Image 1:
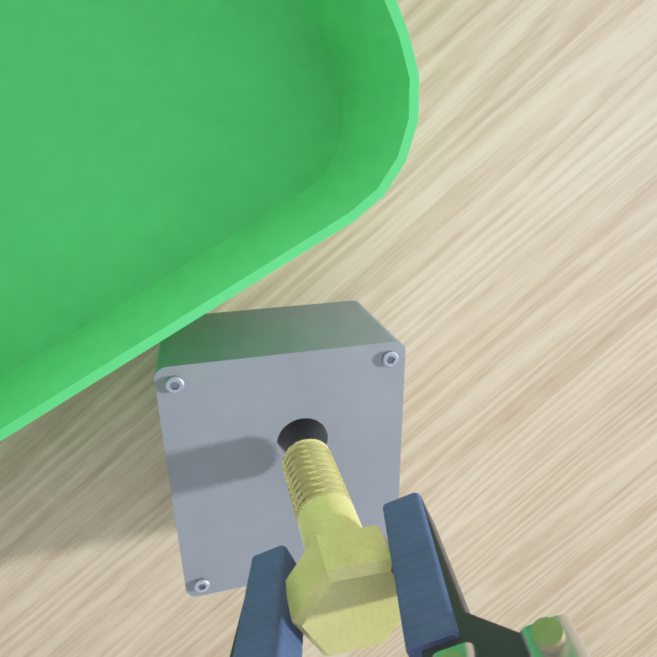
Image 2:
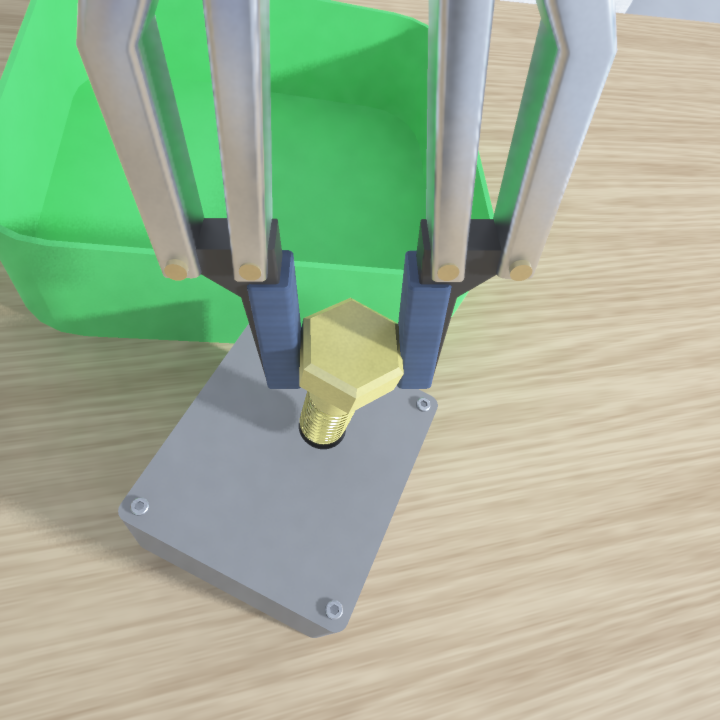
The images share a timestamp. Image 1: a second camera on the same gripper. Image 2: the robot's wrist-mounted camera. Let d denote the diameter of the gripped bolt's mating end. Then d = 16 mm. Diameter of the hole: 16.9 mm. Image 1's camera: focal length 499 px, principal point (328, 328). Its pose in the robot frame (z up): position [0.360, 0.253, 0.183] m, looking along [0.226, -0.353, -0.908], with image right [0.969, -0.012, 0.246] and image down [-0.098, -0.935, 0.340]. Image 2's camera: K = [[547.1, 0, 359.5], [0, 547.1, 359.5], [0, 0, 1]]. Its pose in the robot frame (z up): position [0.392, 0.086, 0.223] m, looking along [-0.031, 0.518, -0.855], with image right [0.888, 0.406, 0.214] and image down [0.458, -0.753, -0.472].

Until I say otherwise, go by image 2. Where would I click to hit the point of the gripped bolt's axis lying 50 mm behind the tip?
(350, 353)

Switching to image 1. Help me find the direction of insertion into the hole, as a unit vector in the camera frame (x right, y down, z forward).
[-0.25, -0.34, 0.91]

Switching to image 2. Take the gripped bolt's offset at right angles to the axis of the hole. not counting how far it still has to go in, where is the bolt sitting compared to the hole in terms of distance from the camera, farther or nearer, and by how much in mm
nearer, 1.9 mm

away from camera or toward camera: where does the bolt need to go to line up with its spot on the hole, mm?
away from camera, 1.9 mm

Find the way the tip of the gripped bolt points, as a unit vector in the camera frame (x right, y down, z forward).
[-0.20, 0.46, 0.87]

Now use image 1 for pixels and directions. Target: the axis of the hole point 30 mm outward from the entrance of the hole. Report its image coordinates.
(324, 501)

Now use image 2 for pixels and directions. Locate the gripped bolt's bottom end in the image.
(322, 422)

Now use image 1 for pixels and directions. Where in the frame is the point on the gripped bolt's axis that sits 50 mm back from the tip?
(351, 592)

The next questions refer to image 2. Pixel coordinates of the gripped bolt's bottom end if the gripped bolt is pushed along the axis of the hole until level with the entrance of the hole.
(319, 430)

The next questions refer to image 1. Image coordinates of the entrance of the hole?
(302, 440)

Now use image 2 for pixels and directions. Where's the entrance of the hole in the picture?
(322, 426)

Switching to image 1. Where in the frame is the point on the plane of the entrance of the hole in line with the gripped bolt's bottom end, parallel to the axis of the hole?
(301, 446)

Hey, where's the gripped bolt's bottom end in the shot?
(306, 458)

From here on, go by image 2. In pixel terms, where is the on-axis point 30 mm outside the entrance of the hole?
(337, 389)

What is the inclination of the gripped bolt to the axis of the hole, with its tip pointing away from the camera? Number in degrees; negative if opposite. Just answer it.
1

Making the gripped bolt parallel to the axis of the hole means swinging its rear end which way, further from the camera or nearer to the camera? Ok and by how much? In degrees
Further, 1°

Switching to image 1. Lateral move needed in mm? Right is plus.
0.8 mm
